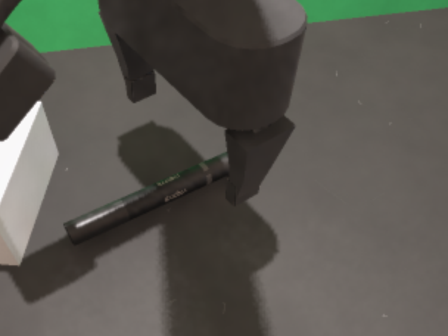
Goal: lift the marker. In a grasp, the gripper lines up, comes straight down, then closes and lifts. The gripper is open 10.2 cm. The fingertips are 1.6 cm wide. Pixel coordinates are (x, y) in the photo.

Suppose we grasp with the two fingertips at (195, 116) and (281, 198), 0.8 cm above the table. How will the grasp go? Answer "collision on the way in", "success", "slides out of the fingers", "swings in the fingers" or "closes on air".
success
